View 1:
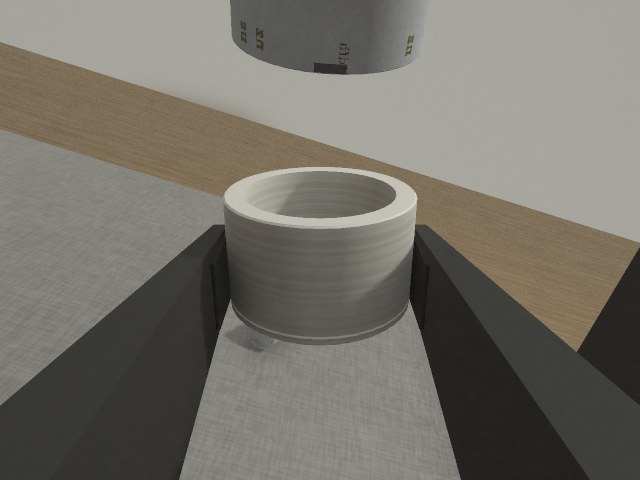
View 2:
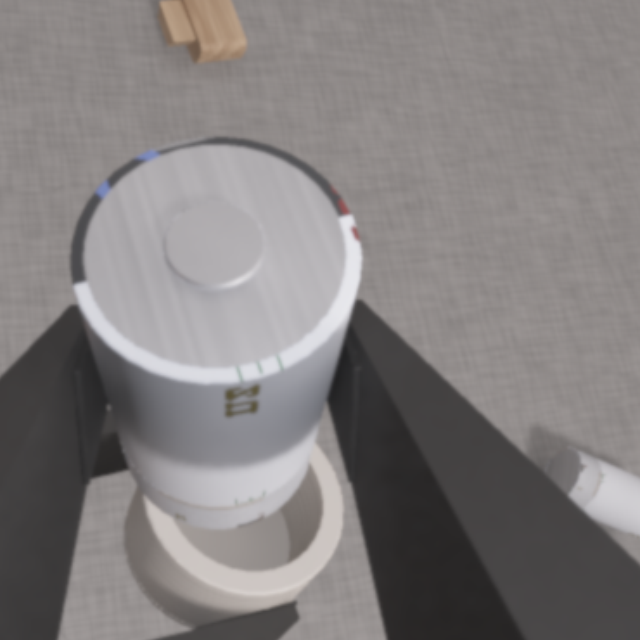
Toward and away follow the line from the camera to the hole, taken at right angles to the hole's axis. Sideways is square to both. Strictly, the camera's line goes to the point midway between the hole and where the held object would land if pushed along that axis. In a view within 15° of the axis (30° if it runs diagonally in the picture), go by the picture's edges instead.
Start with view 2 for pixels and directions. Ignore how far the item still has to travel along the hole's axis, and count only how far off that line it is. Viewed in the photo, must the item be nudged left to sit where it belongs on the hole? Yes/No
No
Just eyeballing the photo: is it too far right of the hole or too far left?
It's too far left.
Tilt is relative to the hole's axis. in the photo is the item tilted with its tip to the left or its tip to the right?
right
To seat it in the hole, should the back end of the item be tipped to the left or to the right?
right
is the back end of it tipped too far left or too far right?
left
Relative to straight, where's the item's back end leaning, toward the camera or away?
It's leaning toward the camera.
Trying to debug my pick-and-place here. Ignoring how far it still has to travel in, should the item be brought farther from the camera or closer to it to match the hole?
Farther
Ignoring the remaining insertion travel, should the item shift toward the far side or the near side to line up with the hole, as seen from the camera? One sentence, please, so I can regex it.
It should shift toward the far side.
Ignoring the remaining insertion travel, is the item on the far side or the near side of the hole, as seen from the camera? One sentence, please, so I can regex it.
It is on the near side.
